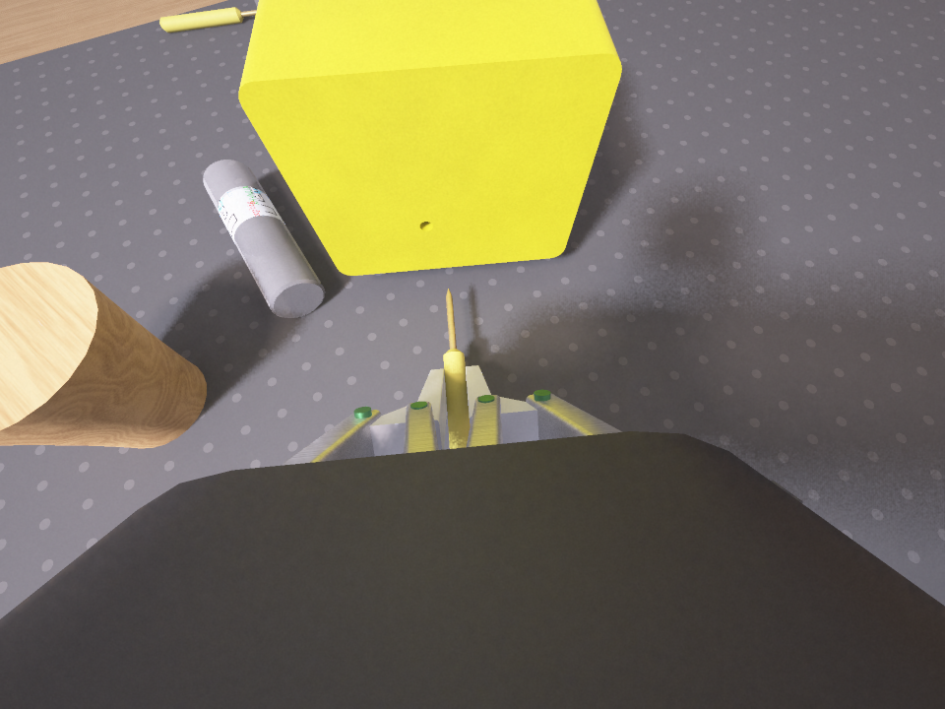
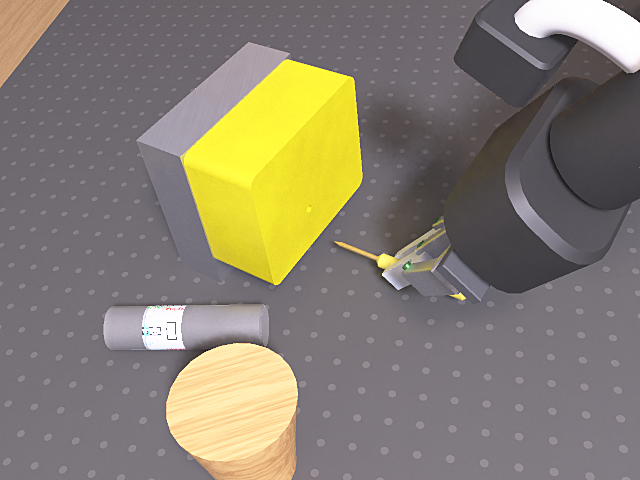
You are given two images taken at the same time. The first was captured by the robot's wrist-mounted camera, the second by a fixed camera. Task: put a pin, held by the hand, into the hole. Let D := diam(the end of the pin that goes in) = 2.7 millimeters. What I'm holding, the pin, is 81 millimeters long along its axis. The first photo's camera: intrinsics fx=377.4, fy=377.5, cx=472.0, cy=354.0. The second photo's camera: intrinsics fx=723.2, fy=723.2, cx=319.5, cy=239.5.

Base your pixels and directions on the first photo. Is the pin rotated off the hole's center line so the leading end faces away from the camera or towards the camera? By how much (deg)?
0°
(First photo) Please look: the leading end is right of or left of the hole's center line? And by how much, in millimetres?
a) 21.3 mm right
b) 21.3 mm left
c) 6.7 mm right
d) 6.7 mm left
c
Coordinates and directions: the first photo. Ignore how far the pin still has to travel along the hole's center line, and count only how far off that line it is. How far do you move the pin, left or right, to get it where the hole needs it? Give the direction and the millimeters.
6.7 mm left
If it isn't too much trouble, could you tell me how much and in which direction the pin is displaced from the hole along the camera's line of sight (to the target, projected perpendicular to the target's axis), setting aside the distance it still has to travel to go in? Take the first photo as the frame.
25.7 mm away from the camera
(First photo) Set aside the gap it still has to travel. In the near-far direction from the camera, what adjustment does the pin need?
Move it nearer the camera.
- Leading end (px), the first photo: (448, 288)
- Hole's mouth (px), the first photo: (426, 226)
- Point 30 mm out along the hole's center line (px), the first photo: (430, 298)
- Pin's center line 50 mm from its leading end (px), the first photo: (457, 405)
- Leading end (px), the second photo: (334, 241)
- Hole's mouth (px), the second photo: (308, 209)
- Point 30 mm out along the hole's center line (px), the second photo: (356, 227)
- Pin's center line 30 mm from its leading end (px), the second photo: (381, 260)
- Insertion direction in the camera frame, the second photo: [-0.84, -0.33, 0.43]
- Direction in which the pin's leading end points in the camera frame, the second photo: [-0.84, -0.33, 0.43]
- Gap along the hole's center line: 10.3 mm
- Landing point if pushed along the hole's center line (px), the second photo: (319, 235)
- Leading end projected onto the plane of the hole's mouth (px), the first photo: (446, 268)
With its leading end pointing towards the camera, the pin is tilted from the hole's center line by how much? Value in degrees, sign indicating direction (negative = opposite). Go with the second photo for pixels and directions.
0
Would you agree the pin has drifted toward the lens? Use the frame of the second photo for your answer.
No
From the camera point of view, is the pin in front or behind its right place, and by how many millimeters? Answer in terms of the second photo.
Behind, 23.9 mm
